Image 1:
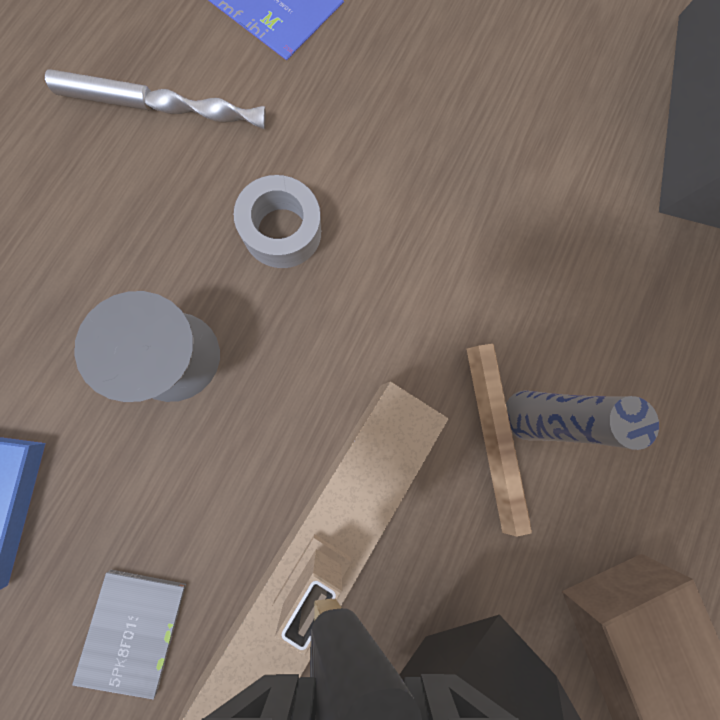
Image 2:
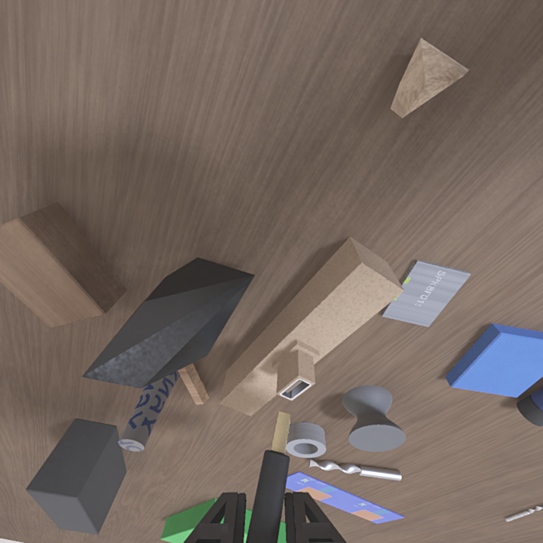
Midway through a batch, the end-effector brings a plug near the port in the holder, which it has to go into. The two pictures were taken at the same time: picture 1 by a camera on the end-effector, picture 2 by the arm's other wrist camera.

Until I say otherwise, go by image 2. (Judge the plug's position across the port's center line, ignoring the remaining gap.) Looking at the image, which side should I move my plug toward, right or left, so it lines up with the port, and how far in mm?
Right, 4.0 mm

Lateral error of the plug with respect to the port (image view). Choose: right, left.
Left

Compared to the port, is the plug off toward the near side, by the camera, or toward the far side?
Toward the far side, 1.6 mm.

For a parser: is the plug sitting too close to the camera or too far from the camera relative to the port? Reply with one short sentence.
It is too far from the camera.

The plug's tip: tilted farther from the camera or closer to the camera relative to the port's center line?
Closer

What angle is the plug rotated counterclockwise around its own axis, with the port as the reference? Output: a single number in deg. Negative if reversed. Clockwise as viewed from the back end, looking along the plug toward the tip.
33

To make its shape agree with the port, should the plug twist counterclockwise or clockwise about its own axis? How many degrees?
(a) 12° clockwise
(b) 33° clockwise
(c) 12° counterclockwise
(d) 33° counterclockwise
b

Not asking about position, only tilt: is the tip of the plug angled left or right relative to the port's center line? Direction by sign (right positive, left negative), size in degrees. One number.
10

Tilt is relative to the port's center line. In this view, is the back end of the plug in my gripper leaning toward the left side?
Yes
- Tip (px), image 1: (325, 635)
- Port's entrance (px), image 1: (308, 614)
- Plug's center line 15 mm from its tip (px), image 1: (338, 669)
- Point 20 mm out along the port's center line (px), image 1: (300, 690)
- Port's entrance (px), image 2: (295, 389)
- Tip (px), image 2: (284, 416)
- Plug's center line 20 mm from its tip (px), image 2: (272, 485)
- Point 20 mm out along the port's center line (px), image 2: (295, 445)
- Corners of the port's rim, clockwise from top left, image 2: (280, 394), (299, 379), (310, 384), (291, 399)
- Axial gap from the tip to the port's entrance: 9.7 mm
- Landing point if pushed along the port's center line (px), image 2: (285, 391)
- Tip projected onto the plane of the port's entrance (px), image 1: (326, 605)

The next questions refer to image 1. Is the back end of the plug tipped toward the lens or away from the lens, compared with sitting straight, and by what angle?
Toward the lens, 16°

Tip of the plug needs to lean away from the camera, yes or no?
No
